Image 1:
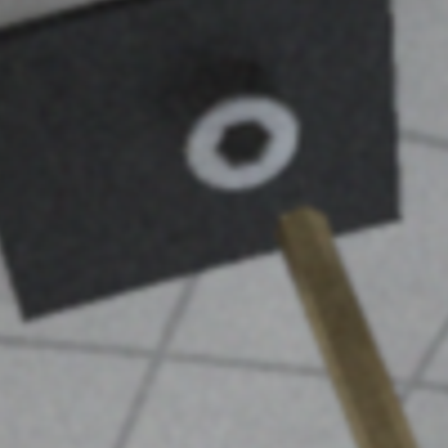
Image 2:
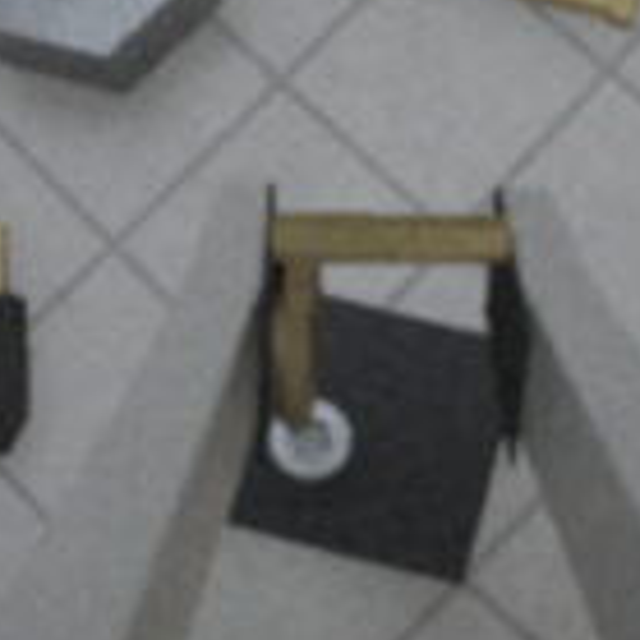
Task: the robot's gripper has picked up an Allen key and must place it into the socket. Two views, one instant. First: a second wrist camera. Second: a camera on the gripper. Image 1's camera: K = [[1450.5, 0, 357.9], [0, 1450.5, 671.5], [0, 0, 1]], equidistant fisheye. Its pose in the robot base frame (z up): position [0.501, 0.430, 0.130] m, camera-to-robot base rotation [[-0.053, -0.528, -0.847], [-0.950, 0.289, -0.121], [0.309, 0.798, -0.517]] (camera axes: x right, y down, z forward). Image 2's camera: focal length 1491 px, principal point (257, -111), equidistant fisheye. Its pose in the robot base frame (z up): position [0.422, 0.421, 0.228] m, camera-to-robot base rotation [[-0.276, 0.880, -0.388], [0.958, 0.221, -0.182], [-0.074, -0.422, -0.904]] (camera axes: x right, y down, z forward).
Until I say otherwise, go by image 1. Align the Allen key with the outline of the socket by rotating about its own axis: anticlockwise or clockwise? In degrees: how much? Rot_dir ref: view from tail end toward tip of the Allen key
14° clockwise
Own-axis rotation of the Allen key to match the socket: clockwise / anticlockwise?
Clockwise
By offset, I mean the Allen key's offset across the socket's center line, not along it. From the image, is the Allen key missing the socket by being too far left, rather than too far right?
No
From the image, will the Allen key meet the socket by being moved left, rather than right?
Yes
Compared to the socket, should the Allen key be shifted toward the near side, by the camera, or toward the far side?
Toward the near side, 2.3 mm.
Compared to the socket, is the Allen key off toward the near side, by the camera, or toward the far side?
Toward the far side, 2.3 mm.
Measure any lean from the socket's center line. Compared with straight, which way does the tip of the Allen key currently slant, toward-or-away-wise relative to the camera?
Toward the camera
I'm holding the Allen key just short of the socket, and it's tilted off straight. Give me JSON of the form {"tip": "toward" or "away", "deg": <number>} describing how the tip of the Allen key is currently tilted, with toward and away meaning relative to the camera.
{"tip": "toward", "deg": 13}
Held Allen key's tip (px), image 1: (297, 222)
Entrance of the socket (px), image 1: (244, 144)
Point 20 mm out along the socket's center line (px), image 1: (299, 263)
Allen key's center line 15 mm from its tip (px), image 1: (346, 343)
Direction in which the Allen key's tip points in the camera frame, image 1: [-0.32, -0.90, 0.31]
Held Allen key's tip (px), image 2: (295, 416)
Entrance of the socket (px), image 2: (309, 438)
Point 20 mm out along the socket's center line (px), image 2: (303, 428)
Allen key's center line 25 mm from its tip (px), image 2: (296, 354)
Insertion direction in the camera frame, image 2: [0.07, 0.42, 0.90]
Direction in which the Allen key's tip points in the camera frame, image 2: [0.02, 0.61, 0.79]
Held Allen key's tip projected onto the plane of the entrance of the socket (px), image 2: (299, 423)
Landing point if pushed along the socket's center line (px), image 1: (264, 153)
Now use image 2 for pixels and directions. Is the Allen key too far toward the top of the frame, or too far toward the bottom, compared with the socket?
Too far toward the top
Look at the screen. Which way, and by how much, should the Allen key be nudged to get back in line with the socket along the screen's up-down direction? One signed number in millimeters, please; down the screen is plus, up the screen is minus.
+2.3 mm
